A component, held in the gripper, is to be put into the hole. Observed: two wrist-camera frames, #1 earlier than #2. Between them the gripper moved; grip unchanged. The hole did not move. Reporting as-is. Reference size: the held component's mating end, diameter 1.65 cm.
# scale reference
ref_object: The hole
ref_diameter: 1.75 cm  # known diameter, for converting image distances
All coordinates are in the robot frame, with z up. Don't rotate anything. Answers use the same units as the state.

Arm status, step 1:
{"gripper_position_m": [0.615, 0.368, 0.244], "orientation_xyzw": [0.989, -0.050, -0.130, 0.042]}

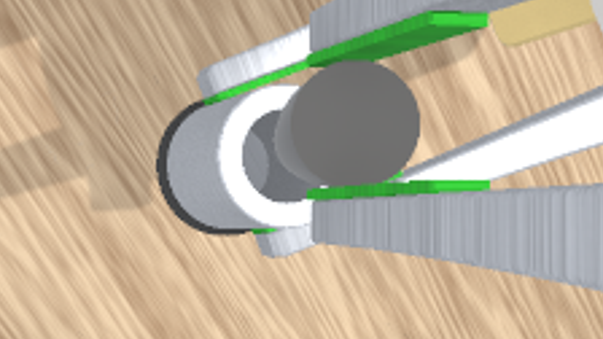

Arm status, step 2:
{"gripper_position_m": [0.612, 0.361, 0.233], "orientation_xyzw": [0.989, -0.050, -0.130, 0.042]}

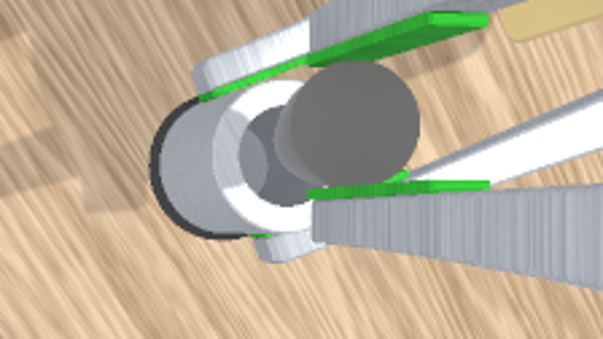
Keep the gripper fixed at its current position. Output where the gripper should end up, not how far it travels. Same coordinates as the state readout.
[0.612, 0.361, 0.233]

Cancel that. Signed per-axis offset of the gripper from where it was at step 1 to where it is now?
[-0.003, -0.007, -0.011]
